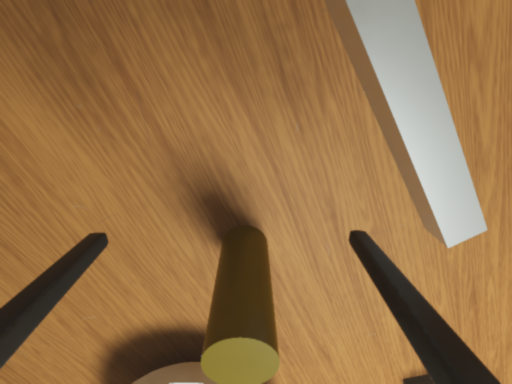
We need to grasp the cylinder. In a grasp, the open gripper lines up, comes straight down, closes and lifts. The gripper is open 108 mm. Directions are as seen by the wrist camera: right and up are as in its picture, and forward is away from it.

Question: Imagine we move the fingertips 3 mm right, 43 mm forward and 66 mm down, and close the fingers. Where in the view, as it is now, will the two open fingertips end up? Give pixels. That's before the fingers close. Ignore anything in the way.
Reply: (155, 332) and (328, 329)

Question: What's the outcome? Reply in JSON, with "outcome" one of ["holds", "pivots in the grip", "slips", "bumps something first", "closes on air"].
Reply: {"outcome": "slips"}

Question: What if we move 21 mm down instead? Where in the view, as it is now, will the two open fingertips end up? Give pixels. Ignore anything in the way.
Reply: (107, 286) and (349, 283)

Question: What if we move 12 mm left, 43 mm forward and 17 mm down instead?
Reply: (130, 252) and (304, 250)

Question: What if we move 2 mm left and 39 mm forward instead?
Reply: (143, 226) and (321, 224)
